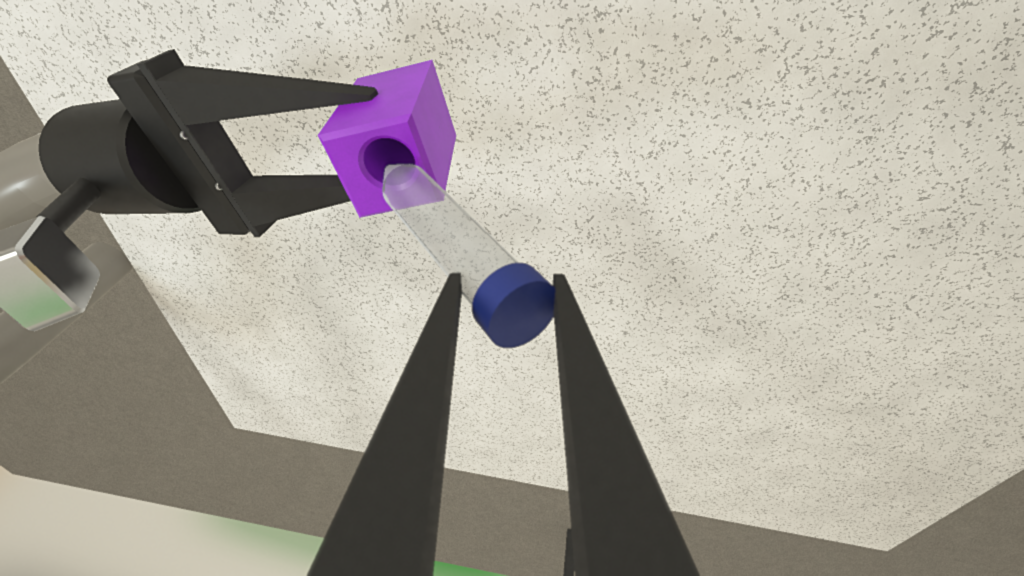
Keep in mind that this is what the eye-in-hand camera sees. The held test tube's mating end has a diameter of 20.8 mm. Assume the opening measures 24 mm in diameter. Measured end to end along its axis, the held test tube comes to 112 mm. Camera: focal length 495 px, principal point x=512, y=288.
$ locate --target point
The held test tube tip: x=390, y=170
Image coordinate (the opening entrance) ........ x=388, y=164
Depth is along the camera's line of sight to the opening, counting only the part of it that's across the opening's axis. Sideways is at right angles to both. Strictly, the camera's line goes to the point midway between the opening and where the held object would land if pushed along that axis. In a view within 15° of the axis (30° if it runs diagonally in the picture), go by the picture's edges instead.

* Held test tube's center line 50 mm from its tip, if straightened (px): x=365, y=234

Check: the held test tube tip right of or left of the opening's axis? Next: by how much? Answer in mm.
Right, 1.6 mm

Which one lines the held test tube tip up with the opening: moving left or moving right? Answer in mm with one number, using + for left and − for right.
1.6
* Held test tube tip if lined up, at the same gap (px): x=386, y=171

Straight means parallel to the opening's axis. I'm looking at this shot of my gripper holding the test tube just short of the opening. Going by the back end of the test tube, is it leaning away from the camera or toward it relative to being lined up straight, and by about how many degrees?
Toward the camera, 16.7°

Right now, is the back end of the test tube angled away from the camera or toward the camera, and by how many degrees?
Toward the camera, 16.7 degrees
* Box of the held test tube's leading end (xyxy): [384, 164, 396, 175]

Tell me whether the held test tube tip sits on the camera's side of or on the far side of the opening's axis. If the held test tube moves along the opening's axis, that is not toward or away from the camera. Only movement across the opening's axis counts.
Camera's side
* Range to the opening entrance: 24.2 cm
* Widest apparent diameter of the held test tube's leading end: 12 px
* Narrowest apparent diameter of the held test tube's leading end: 10 px
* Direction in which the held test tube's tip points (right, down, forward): [-0.52, -0.55, 0.66]

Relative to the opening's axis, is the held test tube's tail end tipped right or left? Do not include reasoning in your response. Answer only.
Right

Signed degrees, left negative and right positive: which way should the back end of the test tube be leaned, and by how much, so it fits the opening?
-26.9°
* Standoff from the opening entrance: 6.7 mm
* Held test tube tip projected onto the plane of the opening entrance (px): x=393, y=163
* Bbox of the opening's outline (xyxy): [362, 139, 415, 187]
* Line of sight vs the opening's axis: 29.9 degrees
